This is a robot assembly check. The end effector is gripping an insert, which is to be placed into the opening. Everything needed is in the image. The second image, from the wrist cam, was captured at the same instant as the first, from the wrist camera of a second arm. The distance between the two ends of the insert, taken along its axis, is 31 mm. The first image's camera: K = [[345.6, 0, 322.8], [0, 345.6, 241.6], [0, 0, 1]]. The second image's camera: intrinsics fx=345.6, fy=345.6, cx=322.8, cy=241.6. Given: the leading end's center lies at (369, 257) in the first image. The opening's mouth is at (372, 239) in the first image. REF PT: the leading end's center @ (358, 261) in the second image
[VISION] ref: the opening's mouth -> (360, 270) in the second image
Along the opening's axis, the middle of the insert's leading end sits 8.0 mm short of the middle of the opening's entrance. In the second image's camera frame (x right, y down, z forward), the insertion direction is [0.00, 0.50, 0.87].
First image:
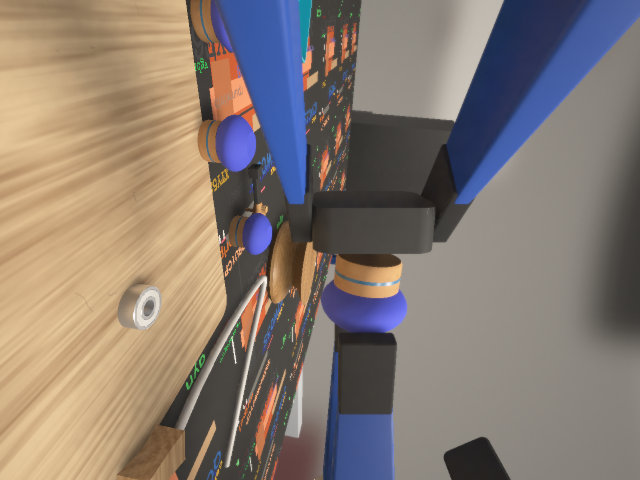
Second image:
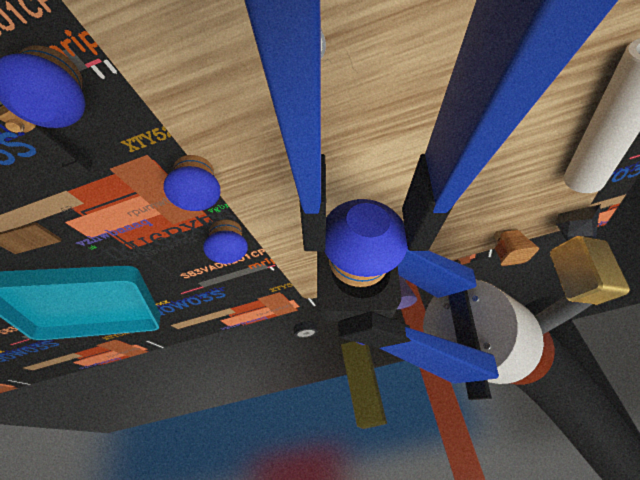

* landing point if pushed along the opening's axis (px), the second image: (356, 269)
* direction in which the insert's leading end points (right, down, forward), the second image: [-0.04, 0.58, 0.82]
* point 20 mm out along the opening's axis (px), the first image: (370, 286)
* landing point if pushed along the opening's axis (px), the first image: (370, 238)

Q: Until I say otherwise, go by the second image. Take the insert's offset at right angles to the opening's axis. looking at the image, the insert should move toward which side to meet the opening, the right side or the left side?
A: the right side

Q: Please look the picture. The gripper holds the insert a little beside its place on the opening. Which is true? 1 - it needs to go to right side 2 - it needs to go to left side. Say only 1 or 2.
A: 1

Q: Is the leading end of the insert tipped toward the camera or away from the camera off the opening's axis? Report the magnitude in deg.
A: 6° toward

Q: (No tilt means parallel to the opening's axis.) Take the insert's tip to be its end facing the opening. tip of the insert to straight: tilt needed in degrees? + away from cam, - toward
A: +6°
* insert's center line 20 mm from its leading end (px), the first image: (363, 302)
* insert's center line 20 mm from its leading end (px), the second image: (364, 236)
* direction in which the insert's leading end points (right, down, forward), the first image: [0.09, -0.96, -0.25]
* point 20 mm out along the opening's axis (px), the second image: (365, 250)

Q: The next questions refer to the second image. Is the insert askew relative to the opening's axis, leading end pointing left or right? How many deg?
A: 1° left

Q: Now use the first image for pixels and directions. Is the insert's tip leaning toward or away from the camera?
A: It's leaning away from the camera.

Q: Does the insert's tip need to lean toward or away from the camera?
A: It needs to lean toward the camera.

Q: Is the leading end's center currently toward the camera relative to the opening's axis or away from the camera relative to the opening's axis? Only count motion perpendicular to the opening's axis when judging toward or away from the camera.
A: away

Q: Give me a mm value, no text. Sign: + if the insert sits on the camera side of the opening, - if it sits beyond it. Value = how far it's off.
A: -1.9

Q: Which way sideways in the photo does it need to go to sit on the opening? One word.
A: right

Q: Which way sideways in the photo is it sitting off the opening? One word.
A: left
